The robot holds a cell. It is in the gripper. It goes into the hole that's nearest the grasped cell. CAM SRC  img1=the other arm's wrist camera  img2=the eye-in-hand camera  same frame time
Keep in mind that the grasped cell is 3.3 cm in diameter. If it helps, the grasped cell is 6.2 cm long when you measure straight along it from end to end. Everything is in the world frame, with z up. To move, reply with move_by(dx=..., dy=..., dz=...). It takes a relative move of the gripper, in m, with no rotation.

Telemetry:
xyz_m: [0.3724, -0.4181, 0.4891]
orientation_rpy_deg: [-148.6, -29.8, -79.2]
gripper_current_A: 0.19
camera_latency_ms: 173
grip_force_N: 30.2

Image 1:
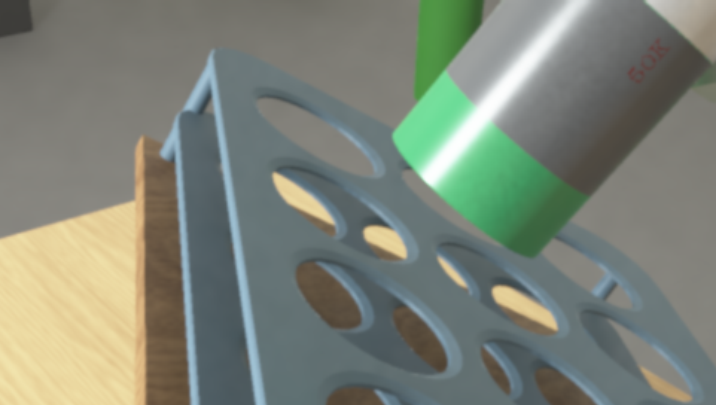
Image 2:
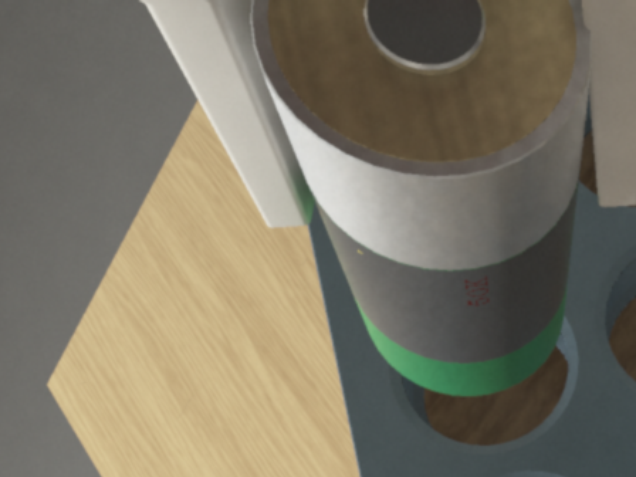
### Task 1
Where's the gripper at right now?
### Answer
[0.3724, -0.4181, 0.4891]

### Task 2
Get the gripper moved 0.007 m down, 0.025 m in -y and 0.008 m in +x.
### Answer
move_by(dx=0.0080, dy=-0.0250, dz=-0.0070)

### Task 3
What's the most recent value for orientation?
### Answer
[-148.6, -29.8, -79.2]
